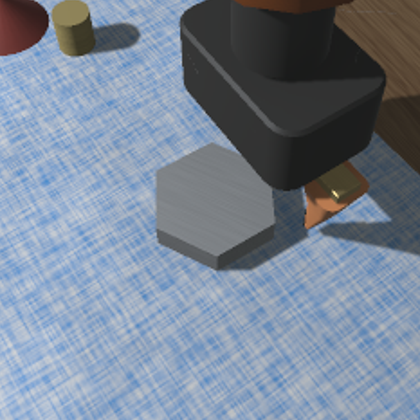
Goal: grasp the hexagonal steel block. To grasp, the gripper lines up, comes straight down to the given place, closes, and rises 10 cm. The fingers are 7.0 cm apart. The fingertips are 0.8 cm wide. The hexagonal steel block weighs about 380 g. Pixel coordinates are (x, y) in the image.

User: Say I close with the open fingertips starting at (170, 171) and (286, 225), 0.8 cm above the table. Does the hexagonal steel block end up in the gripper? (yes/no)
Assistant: no
